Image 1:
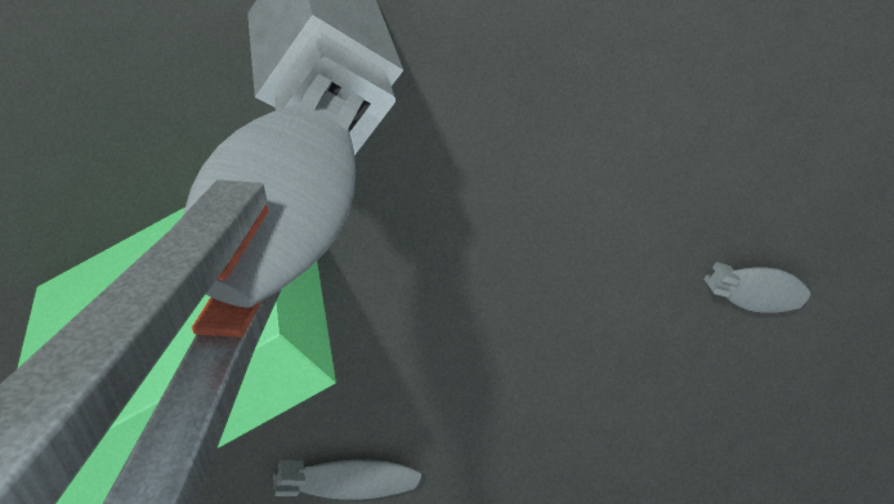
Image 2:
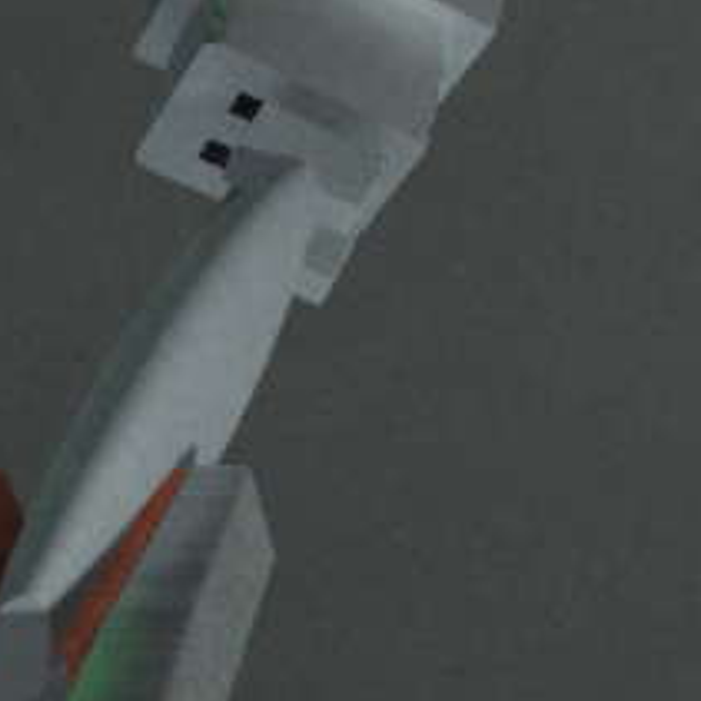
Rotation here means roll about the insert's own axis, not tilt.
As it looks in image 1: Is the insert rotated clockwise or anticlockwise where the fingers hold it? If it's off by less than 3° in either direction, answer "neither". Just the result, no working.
Clockwise

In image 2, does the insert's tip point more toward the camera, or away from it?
Away

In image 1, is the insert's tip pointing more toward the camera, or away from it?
Away

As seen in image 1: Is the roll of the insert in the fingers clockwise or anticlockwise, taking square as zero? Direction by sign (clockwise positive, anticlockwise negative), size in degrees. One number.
29

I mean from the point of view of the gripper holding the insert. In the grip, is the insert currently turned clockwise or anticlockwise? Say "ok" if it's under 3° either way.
Clockwise
